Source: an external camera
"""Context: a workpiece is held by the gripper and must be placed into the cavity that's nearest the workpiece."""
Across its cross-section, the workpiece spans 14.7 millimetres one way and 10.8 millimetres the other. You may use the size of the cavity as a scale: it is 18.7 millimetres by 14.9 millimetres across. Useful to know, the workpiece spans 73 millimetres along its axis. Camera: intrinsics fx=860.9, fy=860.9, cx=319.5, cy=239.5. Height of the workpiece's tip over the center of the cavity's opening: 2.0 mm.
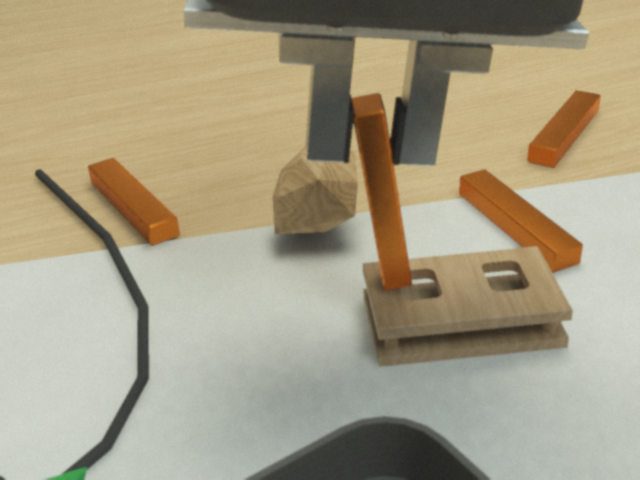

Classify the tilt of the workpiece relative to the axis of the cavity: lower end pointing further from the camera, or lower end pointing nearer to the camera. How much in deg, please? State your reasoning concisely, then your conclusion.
Lower end at (396, 277)
50 mm back along its center line: (376, 163)
If it were straight, that would be at (396, 160)
The difference has a component of 1.8 px nearer to the camera
At about 1.4 px/mm, that's 1.8 / 1.4 = 1.3 mm
Its rear end leans asin(1.3 / 50) = 1° that way, so its lower end points further from the camera
So: Further, 1 degree
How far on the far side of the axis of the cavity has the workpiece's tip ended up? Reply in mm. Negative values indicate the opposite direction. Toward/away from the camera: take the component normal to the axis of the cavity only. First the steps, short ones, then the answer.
Lower end at (396, 277), cavity at (419, 284)
Gap along the axis ≈ 2.0 mm
Pushed straight in, it lands at (396, 282)
Its miss has a component of 1.4 px further from the camera
Scale that way ≈ 1.59 px/mm
Offset = 1.4 / 1.59 = 0.9 mm
So: 0.9
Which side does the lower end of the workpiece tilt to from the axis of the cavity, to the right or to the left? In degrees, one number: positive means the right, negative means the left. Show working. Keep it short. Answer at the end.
Lower end at (396, 277)
50 mm back along its center line: (376, 163)
If it were straight, that would be at (396, 160)
The difference has a component of 19.7 px to the left
At about 2.92 px/mm, that's 19.7 / 2.92 = 6.7 mm
Its rear end leans asin(6.7 / 50) = 8° that way, so its lower end points to the right
So: 8
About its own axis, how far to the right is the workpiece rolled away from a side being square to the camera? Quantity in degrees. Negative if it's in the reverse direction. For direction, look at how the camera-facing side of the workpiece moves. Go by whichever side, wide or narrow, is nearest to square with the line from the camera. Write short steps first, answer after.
Across its lower end, its midline runs from (384, 280) to (408, 275)
Square to the camera, that would run from (384, 279) to (408, 275)
So it's rolled about 1° to the right
So: 1
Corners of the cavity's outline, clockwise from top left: (395, 271), (433, 267), (444, 297), (404, 301)
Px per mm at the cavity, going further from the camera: 1.6
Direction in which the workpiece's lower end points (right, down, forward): [0.18, 0.81, 0.56]
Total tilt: 8 degrees
